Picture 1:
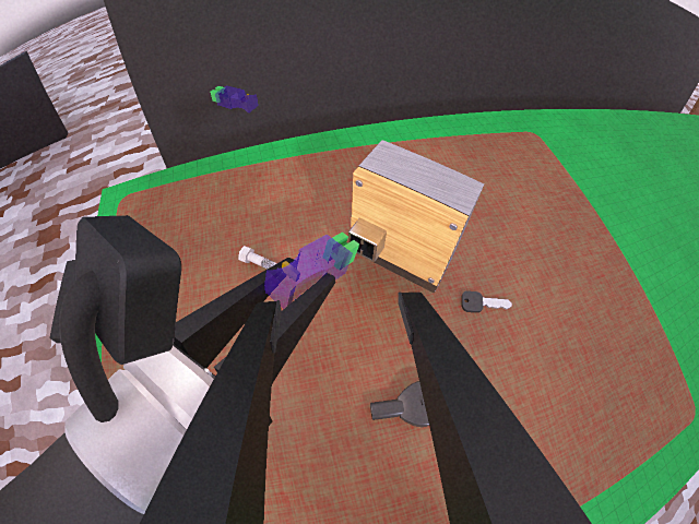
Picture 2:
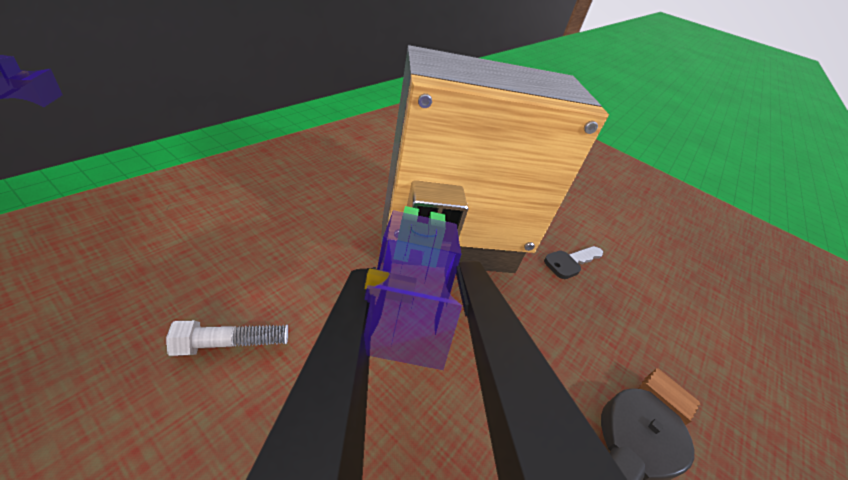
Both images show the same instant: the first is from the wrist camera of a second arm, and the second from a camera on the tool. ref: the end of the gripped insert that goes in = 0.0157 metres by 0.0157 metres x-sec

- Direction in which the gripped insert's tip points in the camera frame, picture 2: [0.02, -0.35, 0.94]
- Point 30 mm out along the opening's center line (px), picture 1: (339, 278)
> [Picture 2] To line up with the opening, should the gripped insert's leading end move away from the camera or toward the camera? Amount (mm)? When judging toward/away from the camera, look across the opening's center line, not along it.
Away, 5.0 mm
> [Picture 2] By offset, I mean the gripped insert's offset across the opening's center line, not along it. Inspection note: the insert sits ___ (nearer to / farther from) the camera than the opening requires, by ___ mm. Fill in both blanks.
Nearer to, 5.0 mm
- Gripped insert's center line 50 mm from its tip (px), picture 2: (414, 289)
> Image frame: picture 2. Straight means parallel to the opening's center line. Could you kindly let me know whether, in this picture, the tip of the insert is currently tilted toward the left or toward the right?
The tip is tilted toward the right.
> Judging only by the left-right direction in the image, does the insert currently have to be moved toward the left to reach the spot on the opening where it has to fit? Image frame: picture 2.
No
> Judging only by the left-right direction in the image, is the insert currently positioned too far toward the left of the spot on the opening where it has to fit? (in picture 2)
Yes
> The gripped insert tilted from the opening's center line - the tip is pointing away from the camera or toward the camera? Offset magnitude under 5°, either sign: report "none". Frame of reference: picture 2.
Away
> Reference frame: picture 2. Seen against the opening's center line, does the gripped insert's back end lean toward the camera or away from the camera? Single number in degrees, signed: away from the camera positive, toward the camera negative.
-23
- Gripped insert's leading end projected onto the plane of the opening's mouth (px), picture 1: (352, 240)
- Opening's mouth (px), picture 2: (435, 225)
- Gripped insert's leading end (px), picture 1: (348, 246)
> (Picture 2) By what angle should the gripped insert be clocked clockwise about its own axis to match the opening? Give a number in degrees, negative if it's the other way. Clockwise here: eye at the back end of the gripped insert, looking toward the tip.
-2
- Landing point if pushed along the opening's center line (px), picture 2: (419, 218)
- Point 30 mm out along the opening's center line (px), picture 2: (443, 281)
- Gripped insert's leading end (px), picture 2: (420, 228)
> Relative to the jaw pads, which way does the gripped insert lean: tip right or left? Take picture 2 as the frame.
Right
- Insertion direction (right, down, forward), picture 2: [-0.07, -0.68, 0.73]
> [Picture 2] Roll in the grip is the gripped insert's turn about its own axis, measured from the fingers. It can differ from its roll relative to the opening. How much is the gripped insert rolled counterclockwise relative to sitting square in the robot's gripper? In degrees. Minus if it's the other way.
-15
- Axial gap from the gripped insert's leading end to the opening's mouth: 6.1 mm
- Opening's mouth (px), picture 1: (361, 247)
